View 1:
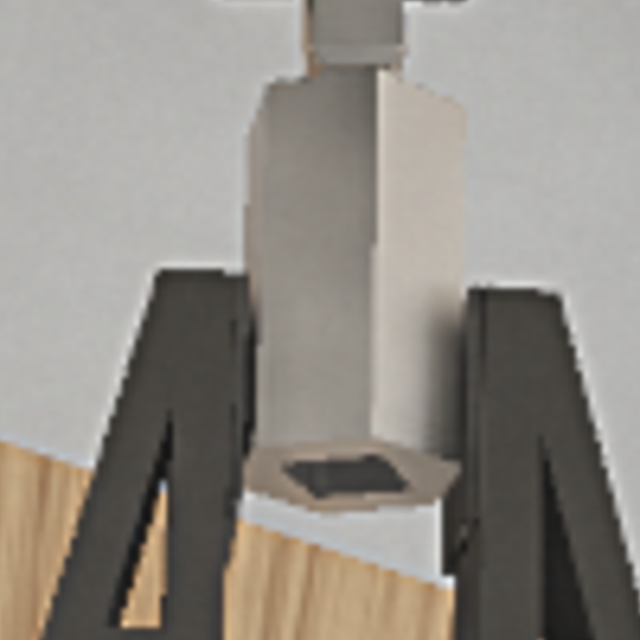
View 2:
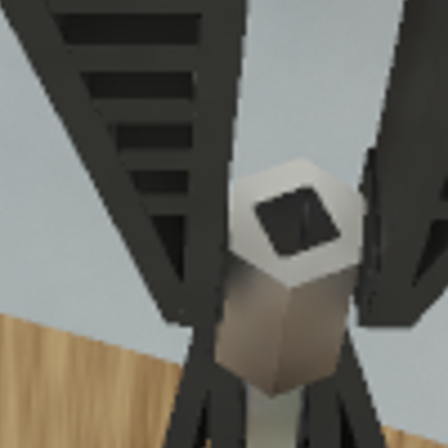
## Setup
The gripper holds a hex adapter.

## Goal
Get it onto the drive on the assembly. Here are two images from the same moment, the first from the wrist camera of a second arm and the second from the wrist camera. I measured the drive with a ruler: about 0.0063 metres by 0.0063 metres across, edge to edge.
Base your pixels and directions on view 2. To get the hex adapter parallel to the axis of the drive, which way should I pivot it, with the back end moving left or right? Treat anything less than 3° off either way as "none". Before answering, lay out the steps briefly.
Leading end at (277, 337)
20 mm back along its center line: (292, 247)
If it were straight, that would be at (284, 251)
The difference has a component of 7.4 px right
At about 10.08 px/mm, that's 7.4 / 10.08 = 0.7 mm
Its back end leans asin(0.7 / 20) = 2° that way, so its leading end points left
So: none
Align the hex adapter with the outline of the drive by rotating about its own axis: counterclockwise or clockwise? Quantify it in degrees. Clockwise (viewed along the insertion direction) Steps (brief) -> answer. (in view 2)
Across its leading end, its midline runs from (218, 360) to (335, 315)
Matched to the drive, that would run from (212, 336) to (341, 338)
So it's rolled about 24° counterclockwise
So: Clockwise, 24°
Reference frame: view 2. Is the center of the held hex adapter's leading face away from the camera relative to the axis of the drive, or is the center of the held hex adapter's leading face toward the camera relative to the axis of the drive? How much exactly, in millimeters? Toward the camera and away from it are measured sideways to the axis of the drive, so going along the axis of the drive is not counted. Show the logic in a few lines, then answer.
View 2: leading end at (277, 337), drive at (276, 348)
View 1: leading end at (355, 117), drive at (354, 80)
Let g be the gap along the axis, d the offset away from view 2's camera, and s the offset to the right in view 2
s ≈ 0.0 mm
In view 2 it looks 1.2 mm out along the axis: 0.43 g + 0.9 d = 1.2
In view 1 it looks 2.4 mm out along the axis: 0.87 g + 0.48 d - 0.1 s = 2.4
Solving: g = 2.7 mm, d = 0.0 mm
So: 0.0 mm
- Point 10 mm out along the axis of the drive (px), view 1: (358, 216)
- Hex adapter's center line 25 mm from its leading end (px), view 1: (347, 475)
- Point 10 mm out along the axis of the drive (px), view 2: (279, 308)
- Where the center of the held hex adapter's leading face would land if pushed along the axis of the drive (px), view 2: (276, 348)
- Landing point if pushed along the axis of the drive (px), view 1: (354, 81)
